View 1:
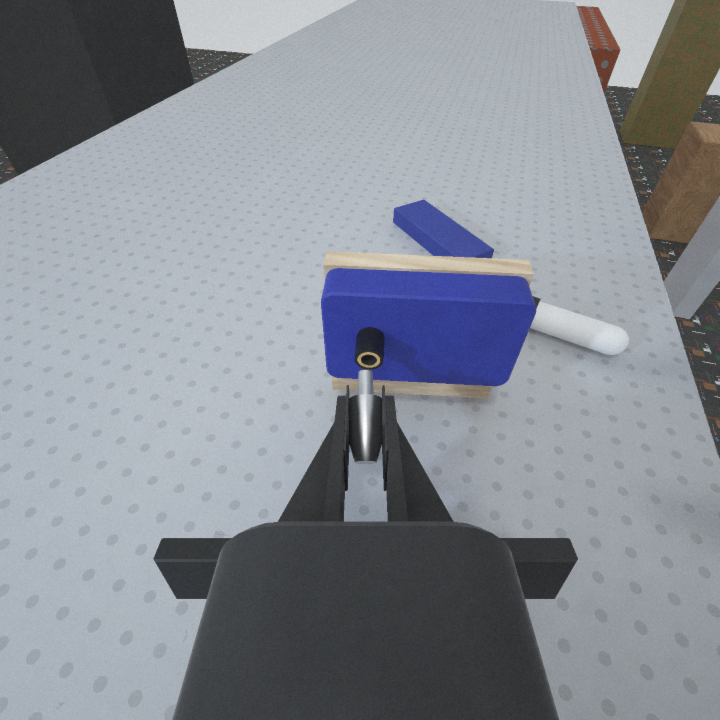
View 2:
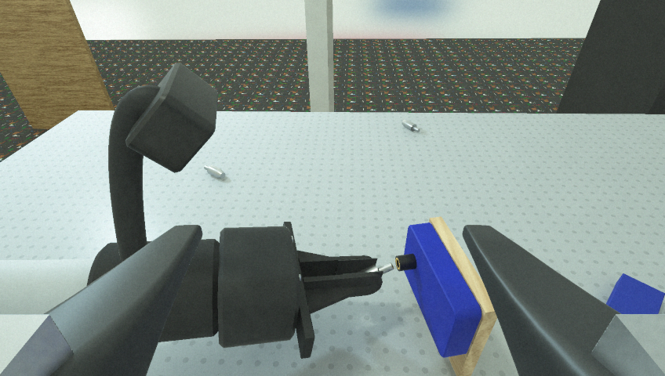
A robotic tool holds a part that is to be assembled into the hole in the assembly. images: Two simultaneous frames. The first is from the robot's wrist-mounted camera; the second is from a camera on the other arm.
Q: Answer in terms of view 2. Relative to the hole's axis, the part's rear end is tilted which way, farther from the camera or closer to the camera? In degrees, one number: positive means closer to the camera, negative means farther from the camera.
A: -13.7

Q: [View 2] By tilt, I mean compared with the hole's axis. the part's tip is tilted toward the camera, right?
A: yes

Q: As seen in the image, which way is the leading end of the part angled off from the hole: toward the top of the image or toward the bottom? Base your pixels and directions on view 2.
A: top

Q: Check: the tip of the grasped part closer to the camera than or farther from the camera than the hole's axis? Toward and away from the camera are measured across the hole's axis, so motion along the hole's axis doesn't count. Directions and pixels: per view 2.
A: Farther

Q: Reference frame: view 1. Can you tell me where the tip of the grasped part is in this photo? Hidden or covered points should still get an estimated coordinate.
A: (365, 370)

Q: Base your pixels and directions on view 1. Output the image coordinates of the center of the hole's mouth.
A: (368, 359)

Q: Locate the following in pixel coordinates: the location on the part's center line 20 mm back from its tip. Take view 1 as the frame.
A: (365, 423)

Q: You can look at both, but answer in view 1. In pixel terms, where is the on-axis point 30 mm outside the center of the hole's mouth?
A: (363, 428)

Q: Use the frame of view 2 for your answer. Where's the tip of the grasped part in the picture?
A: (392, 265)

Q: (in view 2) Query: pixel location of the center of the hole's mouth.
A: (397, 263)

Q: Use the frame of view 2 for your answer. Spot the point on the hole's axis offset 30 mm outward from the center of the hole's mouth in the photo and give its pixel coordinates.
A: (356, 269)

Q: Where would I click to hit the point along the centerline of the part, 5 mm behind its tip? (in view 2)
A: (386, 268)

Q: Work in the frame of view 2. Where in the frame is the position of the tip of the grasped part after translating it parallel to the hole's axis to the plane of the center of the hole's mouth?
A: (396, 264)

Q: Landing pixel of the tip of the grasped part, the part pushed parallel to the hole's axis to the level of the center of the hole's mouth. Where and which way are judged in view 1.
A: (366, 364)

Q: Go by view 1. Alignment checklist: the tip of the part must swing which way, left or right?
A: right

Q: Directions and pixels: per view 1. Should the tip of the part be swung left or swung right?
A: It should be swung right.
